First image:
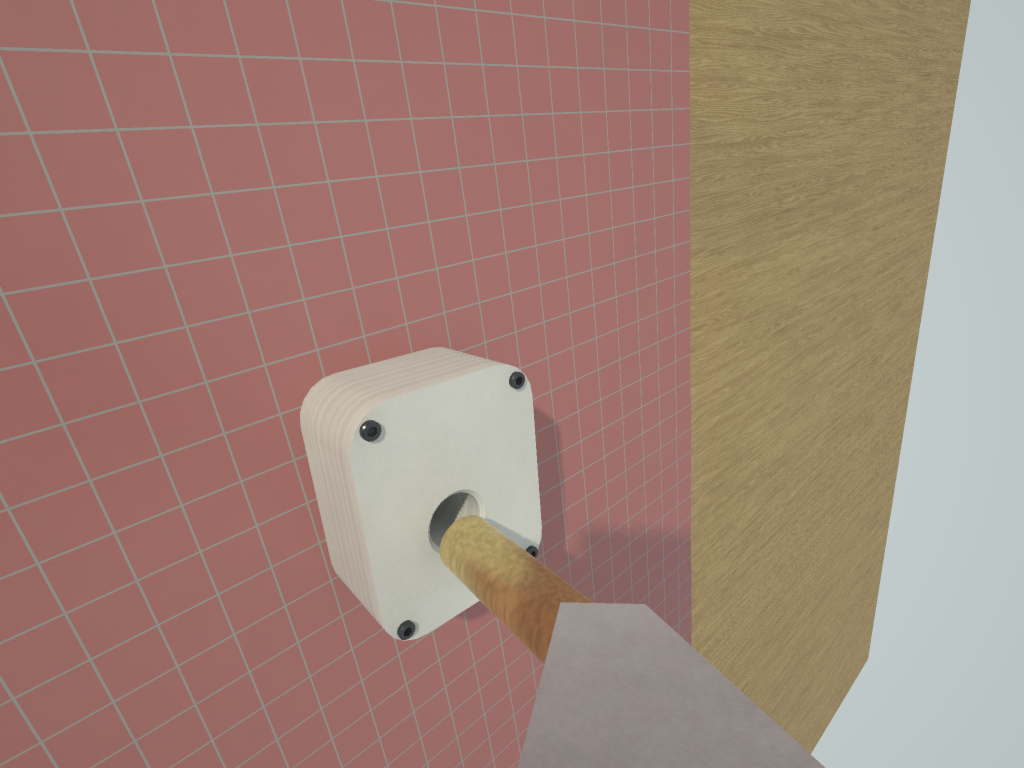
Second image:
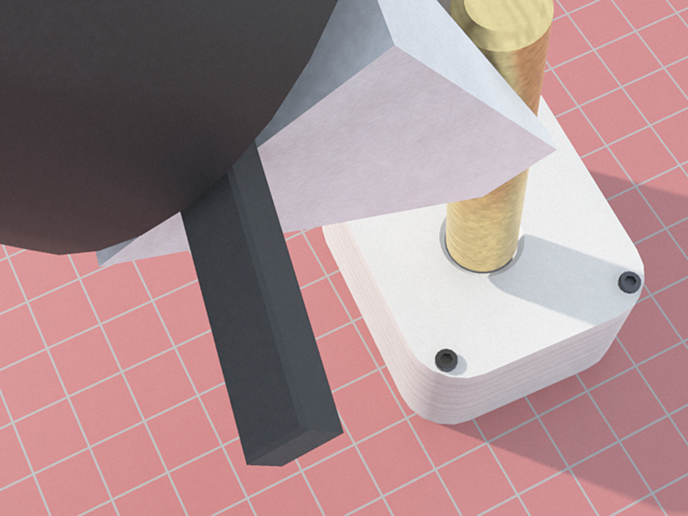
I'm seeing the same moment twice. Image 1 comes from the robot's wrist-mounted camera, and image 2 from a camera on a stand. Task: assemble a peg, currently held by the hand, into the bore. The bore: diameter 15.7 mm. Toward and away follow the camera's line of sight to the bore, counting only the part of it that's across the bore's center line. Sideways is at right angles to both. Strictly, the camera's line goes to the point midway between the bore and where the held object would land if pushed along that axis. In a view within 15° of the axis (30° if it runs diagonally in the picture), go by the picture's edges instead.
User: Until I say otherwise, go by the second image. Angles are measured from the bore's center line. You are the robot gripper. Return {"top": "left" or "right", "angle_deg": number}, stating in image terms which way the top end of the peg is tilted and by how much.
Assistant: {"top": "left", "angle_deg": 3.9}

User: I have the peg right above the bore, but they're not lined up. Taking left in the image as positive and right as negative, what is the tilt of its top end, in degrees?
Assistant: 3.9°

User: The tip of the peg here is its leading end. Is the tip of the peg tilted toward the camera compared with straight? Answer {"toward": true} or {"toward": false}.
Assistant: {"toward": false}

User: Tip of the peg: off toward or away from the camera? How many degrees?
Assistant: Away, 2.6°
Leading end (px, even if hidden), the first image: x=461, y=539
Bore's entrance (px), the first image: x=458, y=522
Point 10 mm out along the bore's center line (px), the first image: x=481, y=538
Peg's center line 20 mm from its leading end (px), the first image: x=506, y=578
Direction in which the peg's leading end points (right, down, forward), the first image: [-0.58, -0.21, 0.79]
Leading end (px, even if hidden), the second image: x=481, y=242
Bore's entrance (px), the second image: x=481, y=238
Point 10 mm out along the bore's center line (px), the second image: x=487, y=216
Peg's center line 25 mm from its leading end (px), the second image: x=486, y=186
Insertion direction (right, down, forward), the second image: [0.00, 0.43, 0.90]
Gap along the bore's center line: 3.7 mm
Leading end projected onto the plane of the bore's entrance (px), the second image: x=479, y=250
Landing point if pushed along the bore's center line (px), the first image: x=453, y=533

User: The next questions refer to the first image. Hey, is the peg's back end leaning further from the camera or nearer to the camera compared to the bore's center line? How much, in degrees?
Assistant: 3.2° nearer

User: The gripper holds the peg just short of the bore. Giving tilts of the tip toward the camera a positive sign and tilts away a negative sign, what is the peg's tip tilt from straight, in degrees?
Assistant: -3.2°
